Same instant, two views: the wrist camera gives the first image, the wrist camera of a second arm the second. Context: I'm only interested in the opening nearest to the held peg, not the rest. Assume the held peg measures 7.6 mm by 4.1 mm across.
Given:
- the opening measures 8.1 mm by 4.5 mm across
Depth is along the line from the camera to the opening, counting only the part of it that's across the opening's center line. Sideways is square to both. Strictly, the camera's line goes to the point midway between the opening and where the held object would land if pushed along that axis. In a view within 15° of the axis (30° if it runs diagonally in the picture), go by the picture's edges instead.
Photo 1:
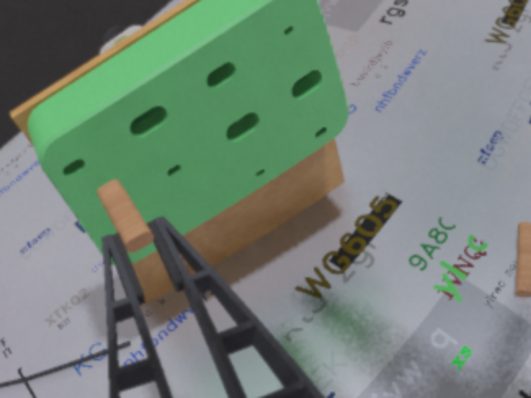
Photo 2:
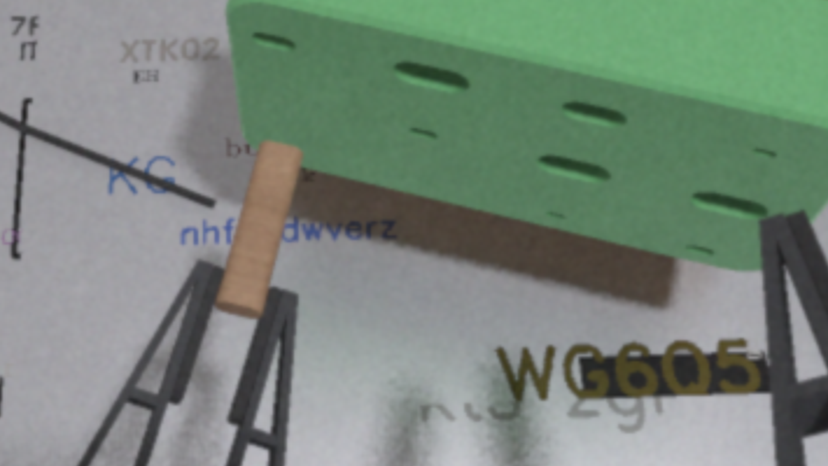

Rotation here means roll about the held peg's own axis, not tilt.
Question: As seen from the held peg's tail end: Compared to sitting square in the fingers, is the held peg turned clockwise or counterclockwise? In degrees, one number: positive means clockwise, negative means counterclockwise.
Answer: -11
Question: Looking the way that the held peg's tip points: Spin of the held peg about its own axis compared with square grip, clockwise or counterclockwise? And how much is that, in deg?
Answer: counterclockwise, 11 deg
